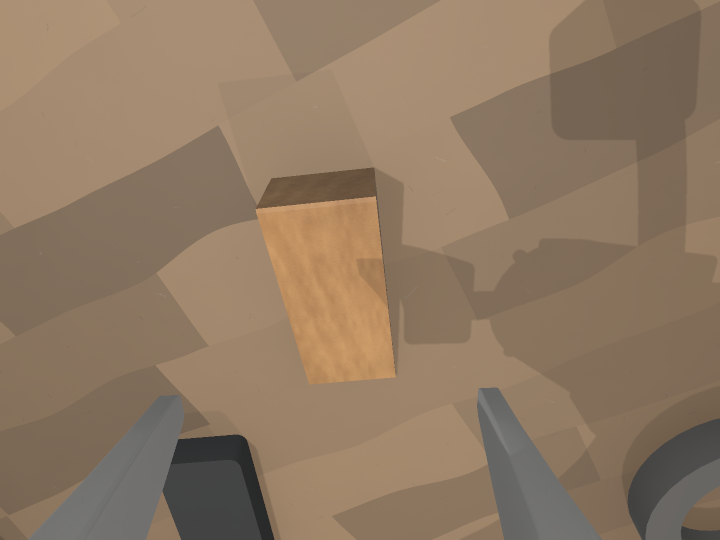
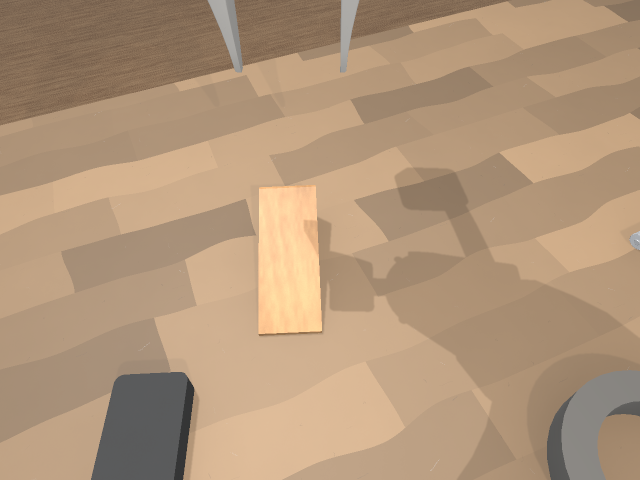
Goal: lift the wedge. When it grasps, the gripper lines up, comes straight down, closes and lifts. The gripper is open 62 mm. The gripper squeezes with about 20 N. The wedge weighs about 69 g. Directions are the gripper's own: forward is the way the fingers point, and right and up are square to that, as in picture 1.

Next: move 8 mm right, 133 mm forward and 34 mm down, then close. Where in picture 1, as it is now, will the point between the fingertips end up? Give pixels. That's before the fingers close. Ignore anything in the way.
(369, 266)

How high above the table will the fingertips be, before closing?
15 mm

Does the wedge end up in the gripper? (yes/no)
no

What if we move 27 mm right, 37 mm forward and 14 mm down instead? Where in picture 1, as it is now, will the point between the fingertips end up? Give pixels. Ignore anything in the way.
(437, 351)

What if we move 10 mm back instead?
(325, 437)

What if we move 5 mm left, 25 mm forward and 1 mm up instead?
(313, 331)
